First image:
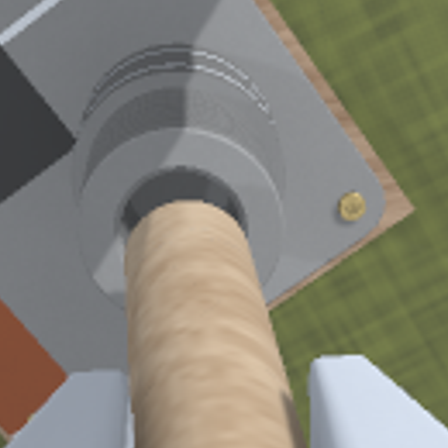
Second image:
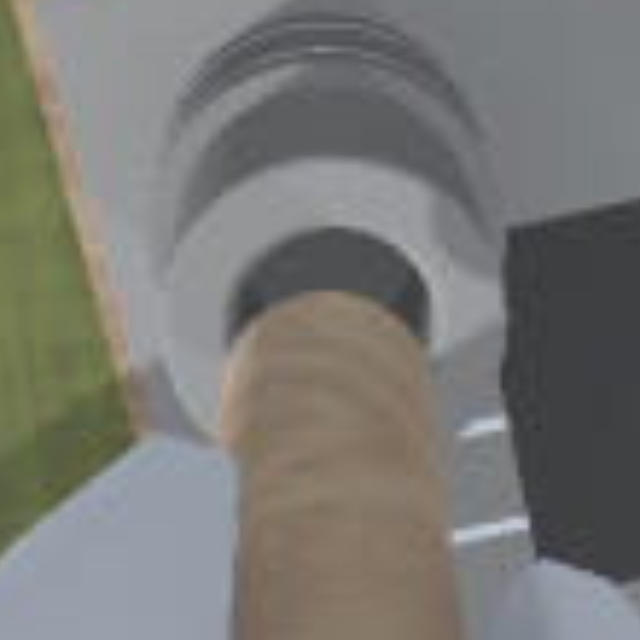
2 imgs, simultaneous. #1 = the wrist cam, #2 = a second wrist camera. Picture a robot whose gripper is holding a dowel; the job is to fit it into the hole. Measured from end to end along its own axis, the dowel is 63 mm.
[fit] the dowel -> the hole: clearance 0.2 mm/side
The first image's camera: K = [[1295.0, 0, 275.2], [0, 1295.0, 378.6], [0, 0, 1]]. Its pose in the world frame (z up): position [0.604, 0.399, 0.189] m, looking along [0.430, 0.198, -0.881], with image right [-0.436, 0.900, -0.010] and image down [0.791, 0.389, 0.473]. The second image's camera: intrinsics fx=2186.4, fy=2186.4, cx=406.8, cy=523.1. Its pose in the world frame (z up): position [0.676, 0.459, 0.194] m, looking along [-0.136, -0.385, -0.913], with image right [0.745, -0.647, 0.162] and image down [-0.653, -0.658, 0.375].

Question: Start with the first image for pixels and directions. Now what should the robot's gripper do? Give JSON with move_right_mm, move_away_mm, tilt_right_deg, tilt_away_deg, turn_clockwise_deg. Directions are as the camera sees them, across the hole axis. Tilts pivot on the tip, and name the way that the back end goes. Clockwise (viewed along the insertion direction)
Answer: {"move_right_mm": -0.5, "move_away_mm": 0.7, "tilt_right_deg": -2, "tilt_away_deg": -1, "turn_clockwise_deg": 0}
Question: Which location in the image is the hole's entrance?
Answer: [180, 231]
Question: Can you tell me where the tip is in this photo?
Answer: [186, 254]
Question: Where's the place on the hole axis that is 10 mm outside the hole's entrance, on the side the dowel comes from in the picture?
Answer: [181, 260]
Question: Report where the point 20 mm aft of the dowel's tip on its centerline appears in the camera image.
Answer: [198, 327]
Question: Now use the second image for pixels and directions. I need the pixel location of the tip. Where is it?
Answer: [328, 383]
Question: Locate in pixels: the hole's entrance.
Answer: [335, 327]
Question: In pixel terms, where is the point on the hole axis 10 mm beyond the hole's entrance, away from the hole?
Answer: [339, 375]
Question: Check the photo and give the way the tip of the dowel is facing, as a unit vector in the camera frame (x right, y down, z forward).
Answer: [-0.03, -0.37, 0.93]
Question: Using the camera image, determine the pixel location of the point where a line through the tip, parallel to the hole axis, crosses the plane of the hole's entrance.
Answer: [324, 333]
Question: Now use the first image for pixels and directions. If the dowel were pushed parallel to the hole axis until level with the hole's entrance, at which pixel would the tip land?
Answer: [185, 225]
